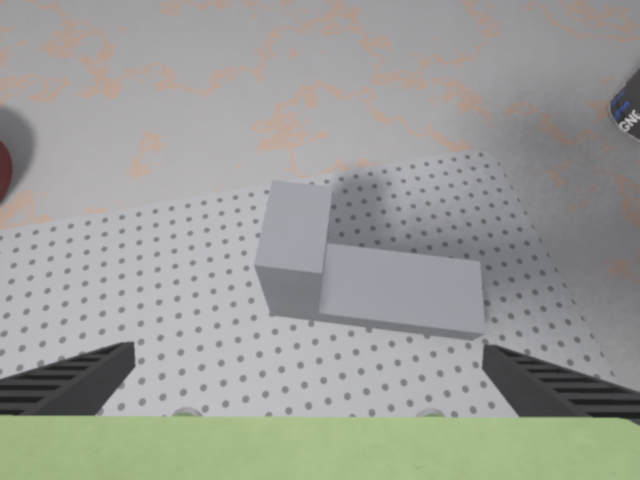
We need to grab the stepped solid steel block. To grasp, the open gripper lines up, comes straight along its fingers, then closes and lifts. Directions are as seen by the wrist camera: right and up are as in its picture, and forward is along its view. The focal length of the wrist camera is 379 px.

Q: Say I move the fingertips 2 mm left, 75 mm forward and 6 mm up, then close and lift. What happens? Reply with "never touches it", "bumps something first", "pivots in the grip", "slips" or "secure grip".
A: secure grip

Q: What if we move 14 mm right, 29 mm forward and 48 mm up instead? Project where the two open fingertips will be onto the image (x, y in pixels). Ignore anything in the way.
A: (216, 191) and (486, 196)

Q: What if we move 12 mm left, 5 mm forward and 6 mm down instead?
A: (100, 371) and (433, 373)
